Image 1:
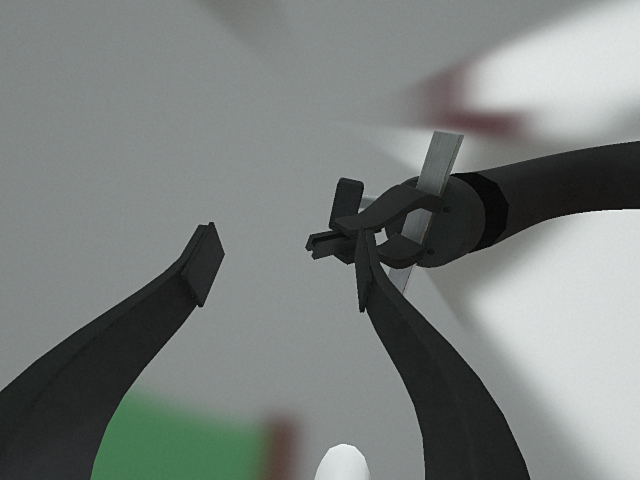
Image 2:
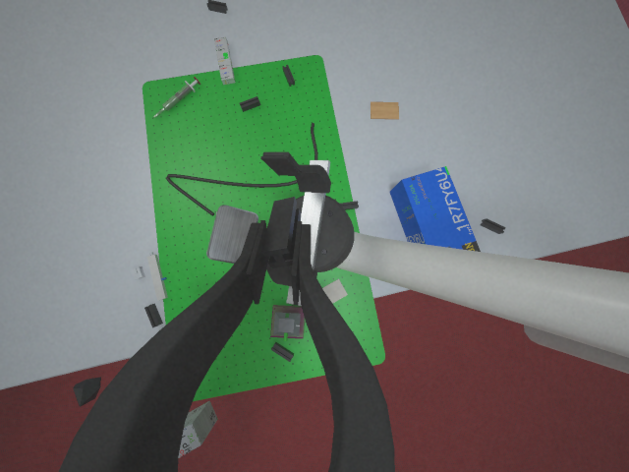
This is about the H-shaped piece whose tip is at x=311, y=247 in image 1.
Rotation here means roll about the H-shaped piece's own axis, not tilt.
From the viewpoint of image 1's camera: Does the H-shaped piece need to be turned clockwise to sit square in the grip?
No
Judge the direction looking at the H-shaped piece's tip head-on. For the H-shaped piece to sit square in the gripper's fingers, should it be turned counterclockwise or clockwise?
Counterclockwise
